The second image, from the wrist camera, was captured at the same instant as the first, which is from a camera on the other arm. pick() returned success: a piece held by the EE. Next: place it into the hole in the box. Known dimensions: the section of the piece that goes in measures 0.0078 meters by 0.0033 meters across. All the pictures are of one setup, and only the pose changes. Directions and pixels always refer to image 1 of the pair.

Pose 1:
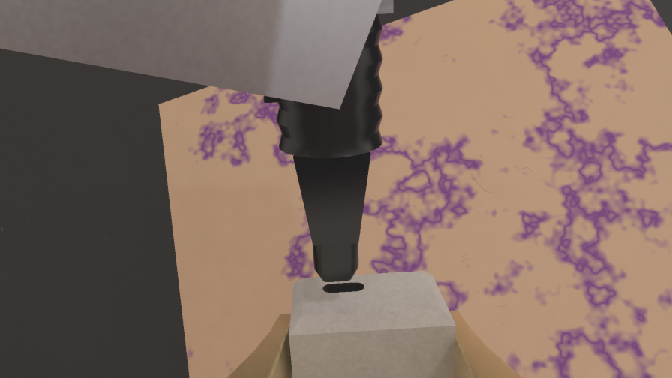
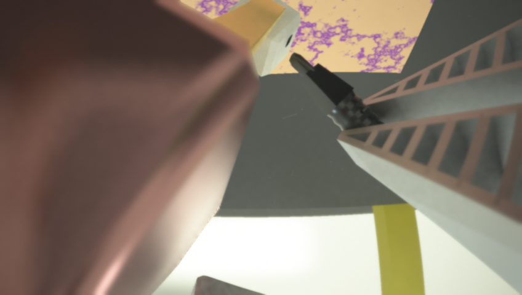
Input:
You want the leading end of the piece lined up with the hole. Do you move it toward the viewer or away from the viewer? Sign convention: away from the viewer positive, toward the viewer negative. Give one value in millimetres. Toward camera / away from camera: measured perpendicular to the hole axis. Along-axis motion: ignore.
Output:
6.1
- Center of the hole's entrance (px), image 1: (343, 287)
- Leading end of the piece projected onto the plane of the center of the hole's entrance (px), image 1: (338, 304)
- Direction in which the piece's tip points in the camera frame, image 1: [0.04, 0.90, 0.43]
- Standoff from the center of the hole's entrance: 5.4 mm

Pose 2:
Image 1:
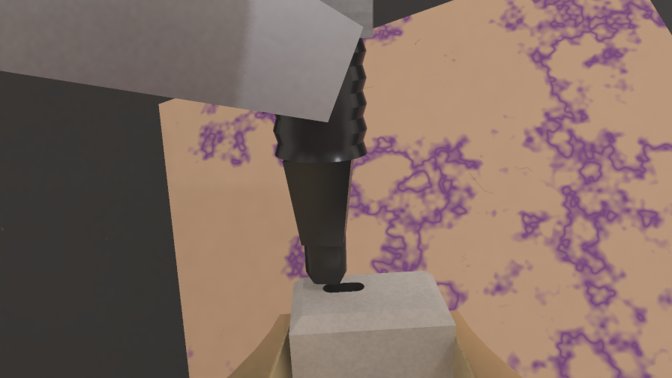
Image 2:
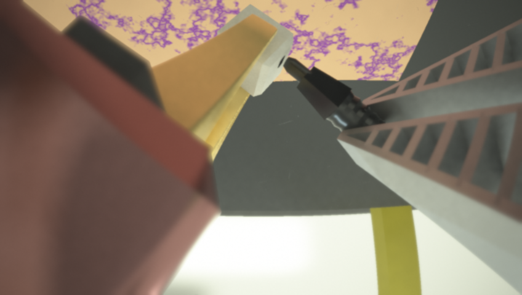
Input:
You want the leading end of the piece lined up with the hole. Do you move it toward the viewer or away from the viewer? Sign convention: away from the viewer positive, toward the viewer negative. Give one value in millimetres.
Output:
0.5
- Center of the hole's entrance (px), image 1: (343, 287)
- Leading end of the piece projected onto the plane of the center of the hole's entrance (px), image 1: (327, 289)
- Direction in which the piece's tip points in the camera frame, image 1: [0.03, 0.94, 0.33]
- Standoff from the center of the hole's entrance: 1.7 mm

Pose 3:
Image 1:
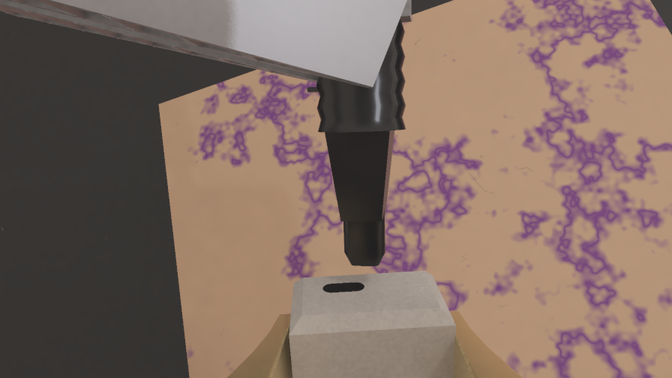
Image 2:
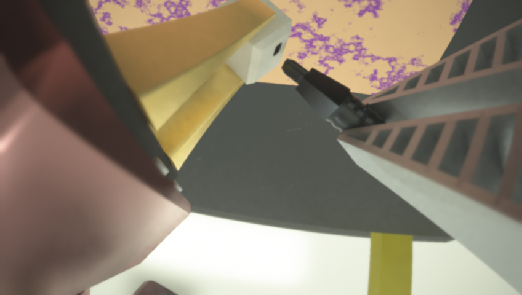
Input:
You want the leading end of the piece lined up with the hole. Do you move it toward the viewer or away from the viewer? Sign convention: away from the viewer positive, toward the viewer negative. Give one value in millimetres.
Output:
-0.5
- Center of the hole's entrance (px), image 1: (343, 287)
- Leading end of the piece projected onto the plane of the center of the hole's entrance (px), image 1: (365, 285)
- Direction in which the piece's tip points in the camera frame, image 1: [0.03, 0.99, 0.15]
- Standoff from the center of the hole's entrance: 4.5 mm

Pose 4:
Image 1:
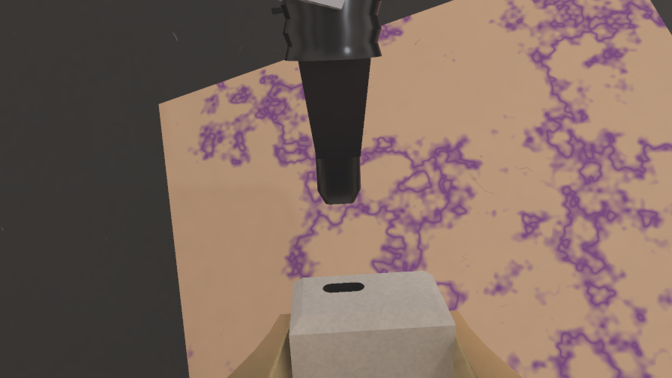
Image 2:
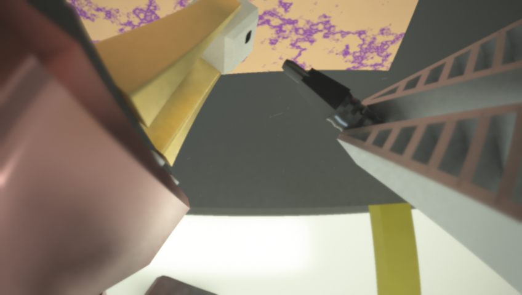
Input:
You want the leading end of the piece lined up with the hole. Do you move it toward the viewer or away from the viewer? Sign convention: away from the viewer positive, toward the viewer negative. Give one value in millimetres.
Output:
0.0
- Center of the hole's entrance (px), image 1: (343, 287)
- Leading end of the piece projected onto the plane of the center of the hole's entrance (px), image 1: (343, 287)
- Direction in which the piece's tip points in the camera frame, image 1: [0.04, 0.95, 0.31]
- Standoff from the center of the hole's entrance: 17.3 mm
